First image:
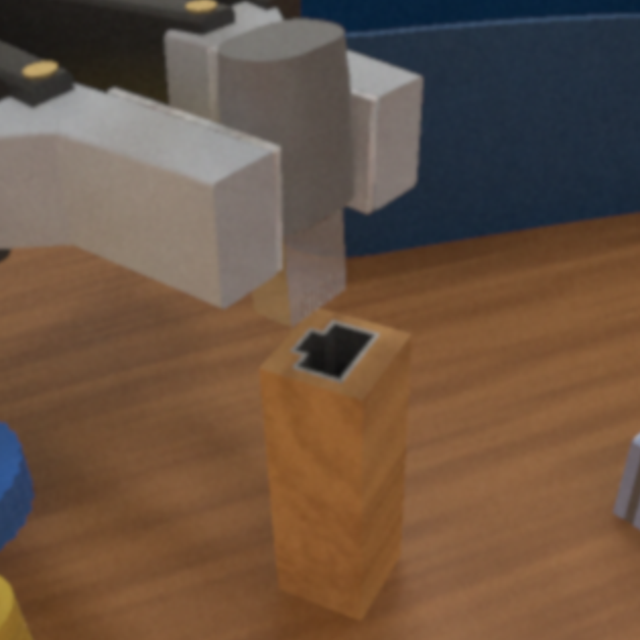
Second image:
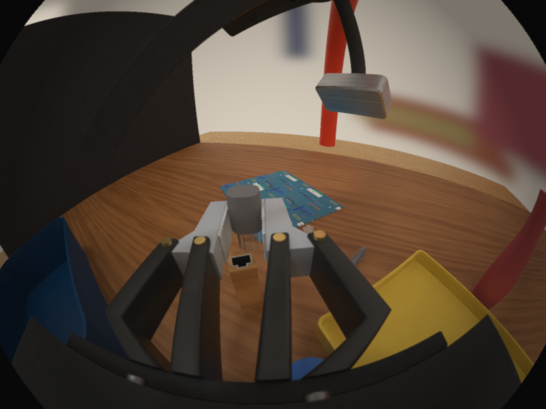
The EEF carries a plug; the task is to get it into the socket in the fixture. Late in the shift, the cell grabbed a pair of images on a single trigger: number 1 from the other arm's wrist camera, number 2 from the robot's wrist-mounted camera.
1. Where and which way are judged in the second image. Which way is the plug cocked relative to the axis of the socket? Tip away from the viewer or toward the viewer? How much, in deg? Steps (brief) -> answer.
Tip at (250, 246)
30 mm back along its center line: (244, 204)
If it were straight, that would be at (244, 202)
The difference has a component of 1.1 px toward the viewer
At about 1.04 px/mm, that's 1.1 / 1.04 = 1.1 mm
Its back end leans asin(1.1 / 30) = 2° that way, so its tip points away from the viewer
Answer: away, 2 deg
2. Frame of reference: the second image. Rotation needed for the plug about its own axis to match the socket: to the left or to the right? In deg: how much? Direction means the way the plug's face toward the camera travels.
right, 12 deg
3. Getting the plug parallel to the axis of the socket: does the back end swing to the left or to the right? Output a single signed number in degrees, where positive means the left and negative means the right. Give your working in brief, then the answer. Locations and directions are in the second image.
Tip at (250, 246)
30 mm back along its center line: (244, 204)
If it were straight, that would be at (244, 202)
The difference has a component of 0.3 px to the left
At about 2.0 px/mm, that's 0.3 / 2.0 = 0.2 mm
Its back end leans asin(0.2 / 30) = 0° that way
Answer: 0
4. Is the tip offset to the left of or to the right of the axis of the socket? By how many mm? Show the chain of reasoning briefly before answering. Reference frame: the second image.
Tip at (250, 246), socket at (241, 260)
Gap along the axis ≈ 12.8 mm
Pushed straight in, it lands at (252, 260)
Its miss has a component of 11.0 px to the right
Scale that way ≈ 1.56 px/mm
Offset = 11.0 / 1.56 = 7.1 mm
Answer: right, 7.1 mm
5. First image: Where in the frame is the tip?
(300, 301)
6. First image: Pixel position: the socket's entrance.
(336, 350)
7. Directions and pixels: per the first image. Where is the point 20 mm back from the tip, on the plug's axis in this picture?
(290, 170)
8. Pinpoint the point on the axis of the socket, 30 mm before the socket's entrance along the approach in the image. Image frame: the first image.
(333, 170)
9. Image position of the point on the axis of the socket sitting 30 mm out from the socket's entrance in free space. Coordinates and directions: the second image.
(233, 223)
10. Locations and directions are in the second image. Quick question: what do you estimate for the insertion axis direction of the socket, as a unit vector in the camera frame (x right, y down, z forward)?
[0.03, 0.85, 0.53]
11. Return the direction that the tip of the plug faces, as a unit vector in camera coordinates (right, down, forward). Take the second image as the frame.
[0.02, 0.83, 0.56]
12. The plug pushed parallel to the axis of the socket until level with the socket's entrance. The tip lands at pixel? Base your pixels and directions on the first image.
(304, 373)
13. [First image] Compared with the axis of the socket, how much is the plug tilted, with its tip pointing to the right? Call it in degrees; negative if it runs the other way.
2
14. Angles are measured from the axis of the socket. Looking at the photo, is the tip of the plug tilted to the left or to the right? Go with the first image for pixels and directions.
To the right.
